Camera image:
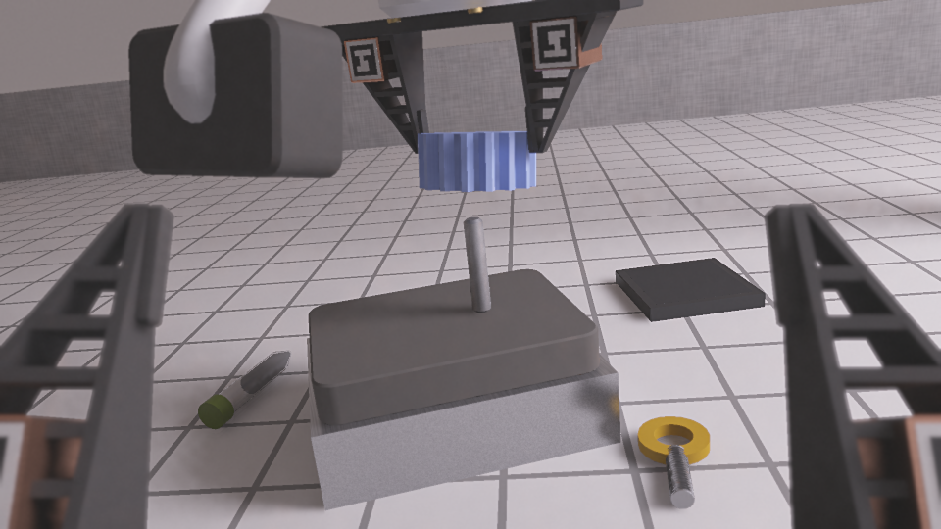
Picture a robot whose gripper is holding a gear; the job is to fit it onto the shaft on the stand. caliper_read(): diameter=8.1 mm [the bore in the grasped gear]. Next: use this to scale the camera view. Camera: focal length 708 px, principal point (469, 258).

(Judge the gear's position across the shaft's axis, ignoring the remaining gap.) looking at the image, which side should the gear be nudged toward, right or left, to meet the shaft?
left
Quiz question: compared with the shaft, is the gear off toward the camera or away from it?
Away from it
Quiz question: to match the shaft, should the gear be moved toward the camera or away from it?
Toward it
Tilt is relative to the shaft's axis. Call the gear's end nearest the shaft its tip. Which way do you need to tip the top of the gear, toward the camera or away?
toward
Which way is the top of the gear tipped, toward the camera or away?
away
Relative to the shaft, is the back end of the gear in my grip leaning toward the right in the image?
Yes
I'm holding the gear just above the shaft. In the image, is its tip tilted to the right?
No
